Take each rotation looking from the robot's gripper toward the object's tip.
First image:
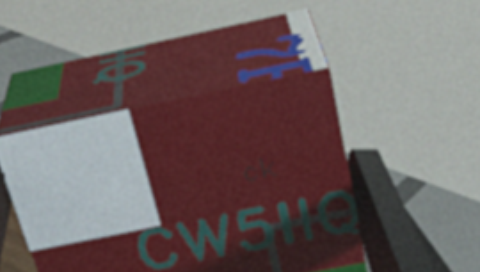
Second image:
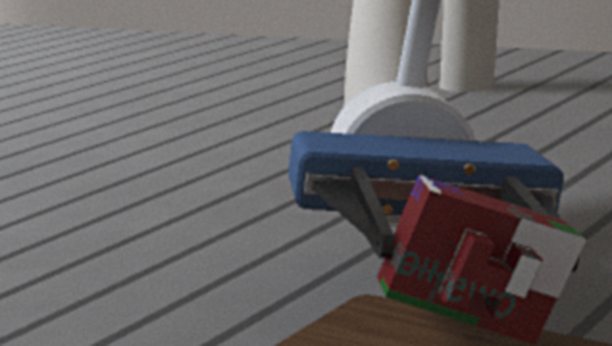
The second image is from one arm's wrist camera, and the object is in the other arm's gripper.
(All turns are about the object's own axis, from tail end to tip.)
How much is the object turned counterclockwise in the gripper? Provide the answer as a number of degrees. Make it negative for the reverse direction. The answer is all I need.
14.3
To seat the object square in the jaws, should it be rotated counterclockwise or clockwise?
clockwise
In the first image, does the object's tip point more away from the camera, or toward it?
away
